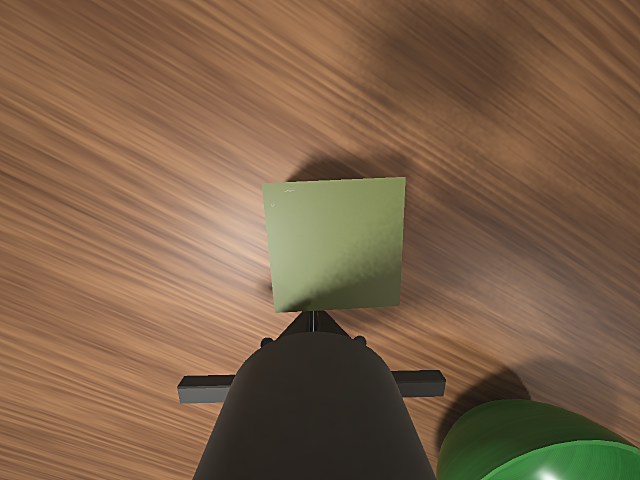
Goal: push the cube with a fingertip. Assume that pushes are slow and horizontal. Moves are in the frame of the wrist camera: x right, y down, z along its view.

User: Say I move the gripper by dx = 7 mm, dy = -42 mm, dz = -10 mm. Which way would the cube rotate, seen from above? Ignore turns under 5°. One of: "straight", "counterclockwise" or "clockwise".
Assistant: straight
